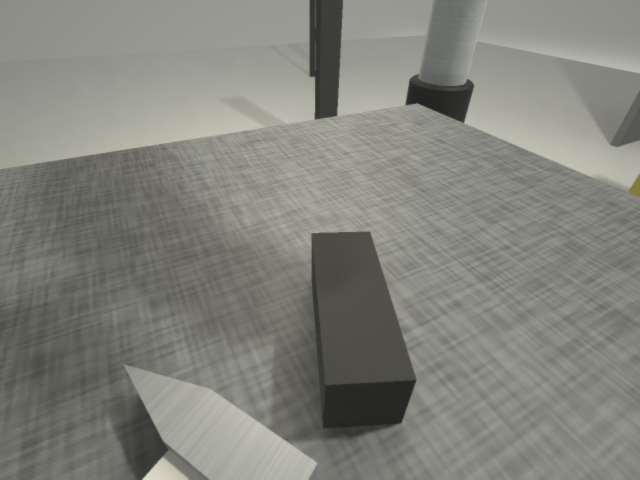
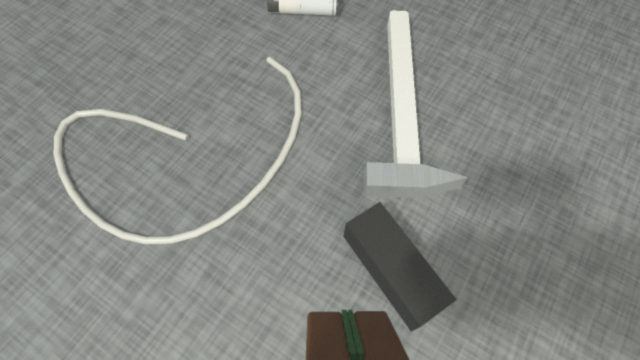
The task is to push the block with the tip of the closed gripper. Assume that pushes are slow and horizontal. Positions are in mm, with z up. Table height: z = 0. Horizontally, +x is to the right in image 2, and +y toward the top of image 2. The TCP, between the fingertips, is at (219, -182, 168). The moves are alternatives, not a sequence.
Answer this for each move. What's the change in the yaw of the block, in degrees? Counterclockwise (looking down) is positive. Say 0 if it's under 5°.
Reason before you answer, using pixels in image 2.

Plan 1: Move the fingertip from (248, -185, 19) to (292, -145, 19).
Center of mass: (395, 265)
Path: (374, 359) to (434, 298)
Looking along the push, its line passes 34 mm right of the center of mass.
Pushing on the right turns it counterclockwise.
Answer: 34

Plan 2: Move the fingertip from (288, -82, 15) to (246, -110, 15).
Center of mass: (395, 265)
Path: (418, 215) to (365, 250)
Looking along the push, its line passes 21 mm right of the center of mass.
Pushing on the right turns it counterclockwise.
Answer: 50

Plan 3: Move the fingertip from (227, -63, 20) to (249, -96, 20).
Center of mass: (395, 265)
Path: (339, 190) to (369, 229)
The line of the push goes through the center of mass.
That leaves almost no lever to turn it.
Answer: 0
